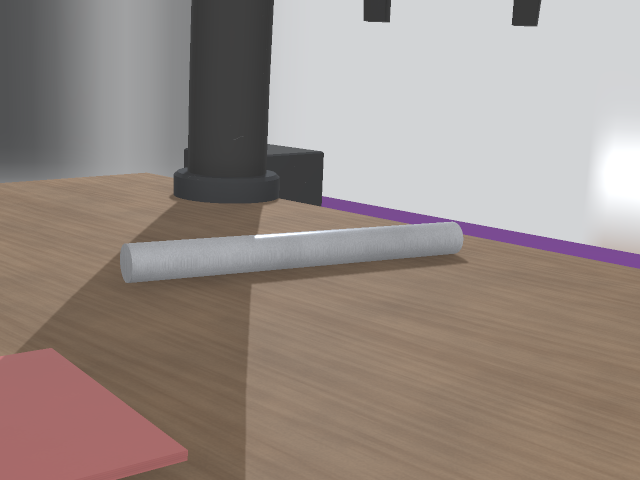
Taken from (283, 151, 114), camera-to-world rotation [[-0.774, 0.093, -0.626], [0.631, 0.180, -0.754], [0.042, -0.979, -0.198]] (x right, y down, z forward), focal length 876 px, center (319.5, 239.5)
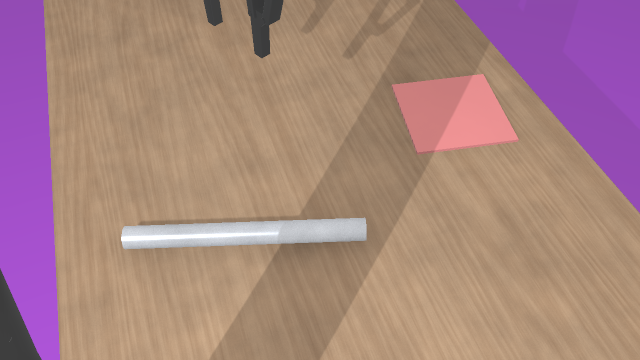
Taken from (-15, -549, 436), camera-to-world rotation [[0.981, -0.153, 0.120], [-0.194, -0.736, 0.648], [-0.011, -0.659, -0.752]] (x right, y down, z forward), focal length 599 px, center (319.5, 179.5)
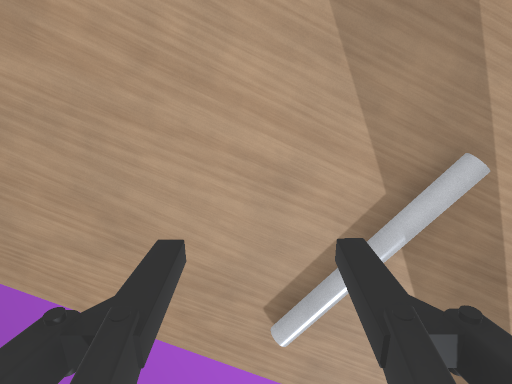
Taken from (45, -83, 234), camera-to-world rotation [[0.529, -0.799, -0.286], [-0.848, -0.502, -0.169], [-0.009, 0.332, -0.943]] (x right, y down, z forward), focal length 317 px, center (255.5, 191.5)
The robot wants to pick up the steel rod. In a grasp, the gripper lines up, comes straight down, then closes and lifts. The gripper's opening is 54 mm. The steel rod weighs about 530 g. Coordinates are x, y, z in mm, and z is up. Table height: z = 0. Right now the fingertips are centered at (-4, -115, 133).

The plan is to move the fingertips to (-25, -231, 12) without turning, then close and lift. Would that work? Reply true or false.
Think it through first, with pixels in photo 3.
Open fingertips: (335, 262) and (403, 262)
Their height above the table: 12 mm
Way in: clear.
The fingers overlap it by 8 mm from their tips.
They meet a corner or a slope.
That's too steep for friction to hold.
Answer: false

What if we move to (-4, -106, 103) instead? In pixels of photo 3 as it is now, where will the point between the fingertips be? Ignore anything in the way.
(243, 207)

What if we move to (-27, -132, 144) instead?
(268, 336)

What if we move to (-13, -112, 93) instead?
(244, 220)

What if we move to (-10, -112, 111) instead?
(247, 232)
